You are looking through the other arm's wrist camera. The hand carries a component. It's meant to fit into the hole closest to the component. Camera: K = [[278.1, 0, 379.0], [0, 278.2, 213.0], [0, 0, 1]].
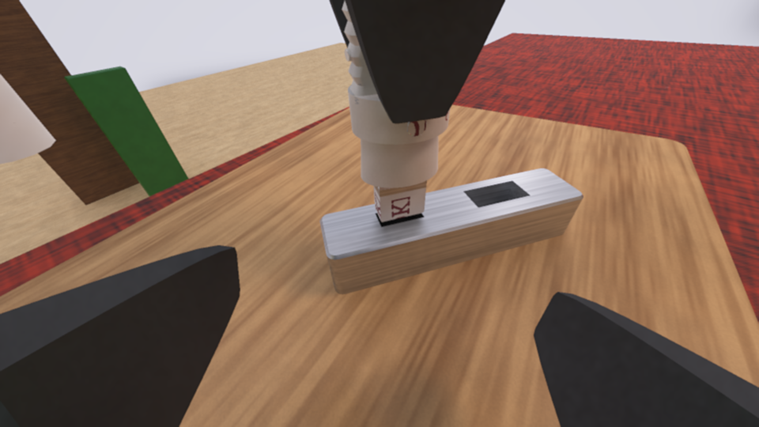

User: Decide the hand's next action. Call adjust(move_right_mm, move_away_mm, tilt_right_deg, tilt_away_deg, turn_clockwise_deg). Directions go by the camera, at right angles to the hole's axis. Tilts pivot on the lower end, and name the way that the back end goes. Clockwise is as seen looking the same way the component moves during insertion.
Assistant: adjust(0.1, 0.0, 0, 0, 0)
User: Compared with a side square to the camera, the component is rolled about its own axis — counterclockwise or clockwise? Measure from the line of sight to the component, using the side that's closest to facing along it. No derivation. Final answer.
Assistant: Counterclockwise
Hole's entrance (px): (399, 215)
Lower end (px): (399, 211)
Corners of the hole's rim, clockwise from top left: (375, 213), (416, 204), (424, 217), (381, 227)
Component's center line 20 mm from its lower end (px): (399, 174)
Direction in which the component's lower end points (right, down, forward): [0.04, 0.76, 0.65]
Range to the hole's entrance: 13.1 cm
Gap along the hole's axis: 3 mm
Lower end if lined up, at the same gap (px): (399, 210)
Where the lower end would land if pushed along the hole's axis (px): (399, 215)
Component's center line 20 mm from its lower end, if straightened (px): (399, 174)
